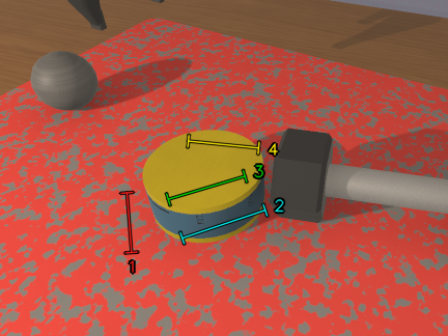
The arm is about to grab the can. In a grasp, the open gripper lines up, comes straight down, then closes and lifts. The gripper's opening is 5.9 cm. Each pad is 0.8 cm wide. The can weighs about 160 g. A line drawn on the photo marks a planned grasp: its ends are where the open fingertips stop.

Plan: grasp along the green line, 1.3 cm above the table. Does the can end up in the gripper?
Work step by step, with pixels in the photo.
Open fingertips: [168, 199] and [244, 176]
Way in: a finger hits the can at [156, 184].
Answer: No.
